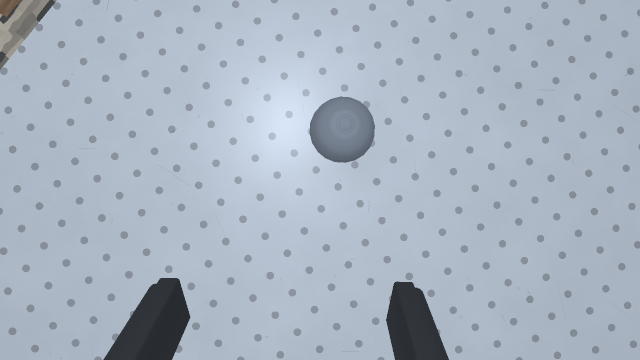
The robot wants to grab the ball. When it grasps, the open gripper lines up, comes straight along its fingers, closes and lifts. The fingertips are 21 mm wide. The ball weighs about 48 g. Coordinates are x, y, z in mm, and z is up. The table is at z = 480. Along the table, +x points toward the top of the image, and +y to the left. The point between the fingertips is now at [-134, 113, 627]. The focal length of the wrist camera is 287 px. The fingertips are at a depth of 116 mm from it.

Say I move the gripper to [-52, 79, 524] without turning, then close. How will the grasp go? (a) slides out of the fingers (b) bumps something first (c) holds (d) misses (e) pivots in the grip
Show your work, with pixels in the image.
Open fingertips: [291, 137] and [398, 139]
Their height above the table: 44 mm
Way in: clear.
The fingers overlap it by 7 mm from their tips.
They meet a corner or a slope.
That's too steep for friction to hold.
Answer: a
